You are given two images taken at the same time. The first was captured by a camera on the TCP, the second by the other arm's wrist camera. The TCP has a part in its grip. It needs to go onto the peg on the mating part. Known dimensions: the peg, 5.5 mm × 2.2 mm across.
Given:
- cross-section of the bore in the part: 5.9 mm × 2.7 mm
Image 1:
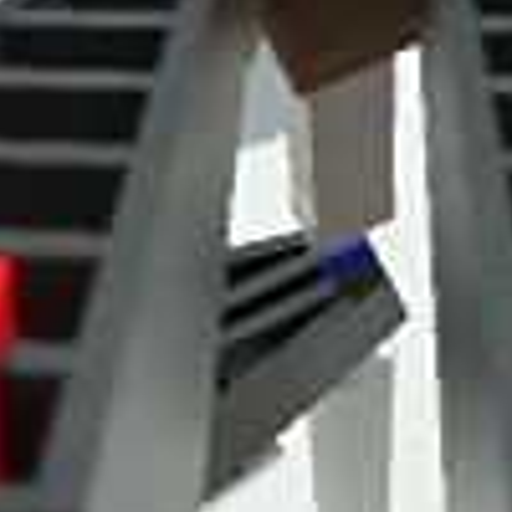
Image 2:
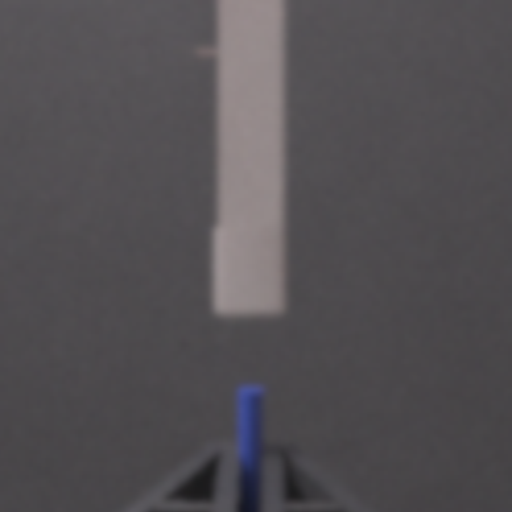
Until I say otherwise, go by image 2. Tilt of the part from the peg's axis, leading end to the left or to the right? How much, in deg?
0°
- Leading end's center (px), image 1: (342, 213)
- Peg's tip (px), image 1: (343, 240)
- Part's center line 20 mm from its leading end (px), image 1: (340, 135)
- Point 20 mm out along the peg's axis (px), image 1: (341, 167)
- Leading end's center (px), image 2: (251, 312)
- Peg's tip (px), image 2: (251, 390)
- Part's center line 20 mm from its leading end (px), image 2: (251, 114)
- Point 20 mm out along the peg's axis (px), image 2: (251, 192)
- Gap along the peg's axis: 0.79 cm
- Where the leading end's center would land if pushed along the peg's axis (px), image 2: (251, 390)
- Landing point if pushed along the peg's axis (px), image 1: (343, 240)
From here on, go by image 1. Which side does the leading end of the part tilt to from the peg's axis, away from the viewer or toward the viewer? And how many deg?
0°
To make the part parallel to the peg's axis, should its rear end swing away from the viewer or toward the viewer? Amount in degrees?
0°
